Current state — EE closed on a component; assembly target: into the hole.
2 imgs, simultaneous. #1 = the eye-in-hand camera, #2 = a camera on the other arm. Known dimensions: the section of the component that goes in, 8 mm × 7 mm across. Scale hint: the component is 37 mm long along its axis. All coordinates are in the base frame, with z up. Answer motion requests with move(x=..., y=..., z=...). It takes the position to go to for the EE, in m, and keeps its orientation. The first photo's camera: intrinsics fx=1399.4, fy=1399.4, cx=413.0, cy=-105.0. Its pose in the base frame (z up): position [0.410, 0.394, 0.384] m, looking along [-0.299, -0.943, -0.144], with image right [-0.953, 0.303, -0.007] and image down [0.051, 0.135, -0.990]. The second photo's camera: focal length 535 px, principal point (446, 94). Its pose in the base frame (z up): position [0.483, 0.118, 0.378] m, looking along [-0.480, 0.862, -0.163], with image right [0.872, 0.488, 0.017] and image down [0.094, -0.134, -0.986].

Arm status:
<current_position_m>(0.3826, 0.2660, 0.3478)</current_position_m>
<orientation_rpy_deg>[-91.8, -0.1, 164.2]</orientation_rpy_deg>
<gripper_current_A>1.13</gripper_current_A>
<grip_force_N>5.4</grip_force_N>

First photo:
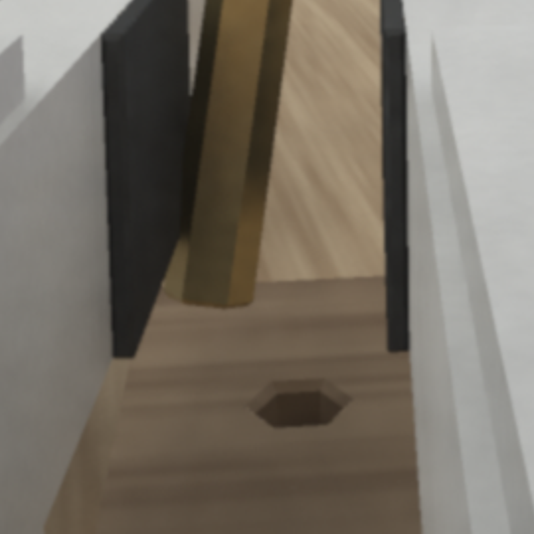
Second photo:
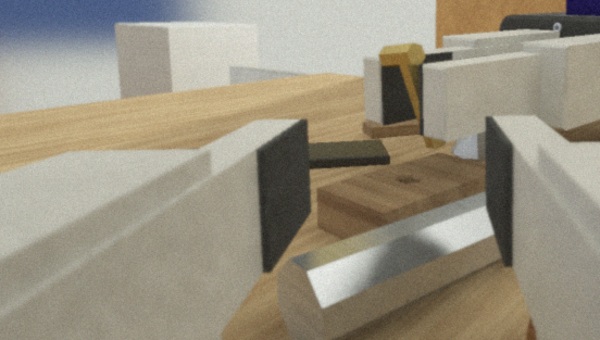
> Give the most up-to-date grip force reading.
5.4 N
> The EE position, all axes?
(0.3826, 0.2660, 0.3478)
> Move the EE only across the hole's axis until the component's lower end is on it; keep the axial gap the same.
move(x=0.3736, y=0.2621, z=0.3478)
